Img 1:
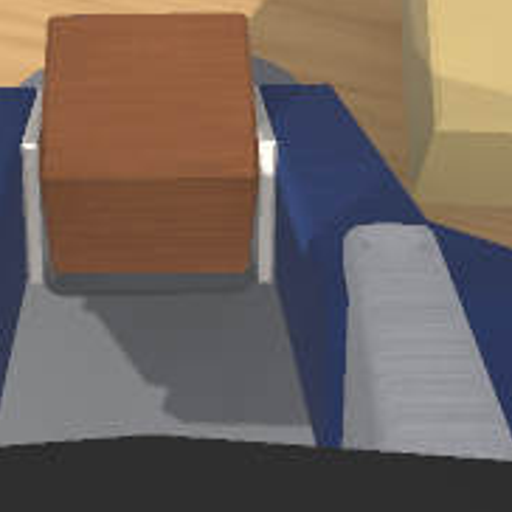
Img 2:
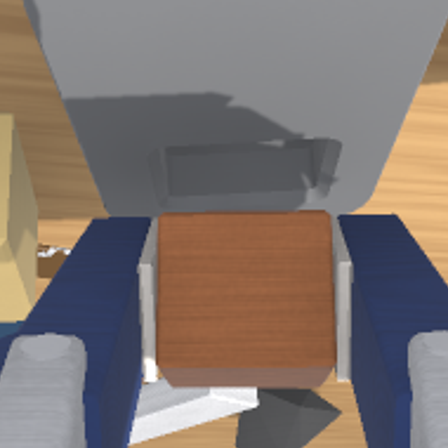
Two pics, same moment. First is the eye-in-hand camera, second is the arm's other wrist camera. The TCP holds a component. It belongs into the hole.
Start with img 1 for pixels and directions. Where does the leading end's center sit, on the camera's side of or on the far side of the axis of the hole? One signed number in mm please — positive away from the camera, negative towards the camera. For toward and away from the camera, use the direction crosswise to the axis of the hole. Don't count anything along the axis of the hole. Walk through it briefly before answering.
Img 1: leading end at (149, 193), hole at (149, 201)
Img 2: leading end at (244, 233), hole at (243, 177)
Let g be the gap along the axis, d the offset away from img 1's camera, and s the offset to the right in img 1
s ≈ 0.1 mm
In img 1 it looks 1.0 mm out along the axis: 0.54 g + 0.84 d = 1.0
In img 2 it looks 7.9 mm out along the axis: 0.94 g + 0.35 d + 0.02 s = 7.9
Solving: g = 10.5 mm, d = -5.5 mm
Final answer: -5.5
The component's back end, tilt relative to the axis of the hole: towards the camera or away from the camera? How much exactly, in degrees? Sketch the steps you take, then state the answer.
Leading end at (149, 193)
20 mm back along its center line: (147, 88)
If it were straight, that would be at (138, 91)
The difference has a component of 2.0 px away from the camera
At about 7.36 px/mm, that's 2.0 / 7.36 = 0.3 mm
Its back end leans asin(0.3 / 20) = 1° that way, so its leading end points towards the camera
Final answer: away, 1 deg
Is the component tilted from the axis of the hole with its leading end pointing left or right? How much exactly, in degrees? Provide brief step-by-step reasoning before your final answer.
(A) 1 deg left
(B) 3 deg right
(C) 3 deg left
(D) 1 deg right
Leading end at (149, 193)
20 mm back along its center line: (147, 88)
If it were straight, that would be at (138, 91)
The difference has a component of 9.8 px right
At about 9.35 px/mm, that's 9.8 / 9.35 = 1.0 mm
Its back end leans asin(1.0 / 20) = 3° that way, so its leading end points left
Final answer: C
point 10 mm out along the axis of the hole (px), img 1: (144, 157)
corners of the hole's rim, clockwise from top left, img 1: (63, 129), (237, 124), (245, 281), (53, 284)
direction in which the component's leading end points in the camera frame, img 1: [0.03, 0.64, 0.77]
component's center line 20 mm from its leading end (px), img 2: (246, 376)
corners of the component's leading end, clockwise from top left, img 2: (162, 212), (326, 210), (315, 251), (174, 253)
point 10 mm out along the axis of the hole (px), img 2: (248, 241)
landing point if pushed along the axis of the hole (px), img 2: (239, 164)
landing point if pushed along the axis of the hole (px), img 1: (154, 237)
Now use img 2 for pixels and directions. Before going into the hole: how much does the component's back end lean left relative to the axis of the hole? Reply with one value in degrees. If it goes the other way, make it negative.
3
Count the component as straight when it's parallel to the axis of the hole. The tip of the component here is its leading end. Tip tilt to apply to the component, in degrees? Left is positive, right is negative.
+3°
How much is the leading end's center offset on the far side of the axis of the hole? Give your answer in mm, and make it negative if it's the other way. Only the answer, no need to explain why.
-5.5
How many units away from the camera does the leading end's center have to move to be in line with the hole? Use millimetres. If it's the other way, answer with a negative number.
5.5
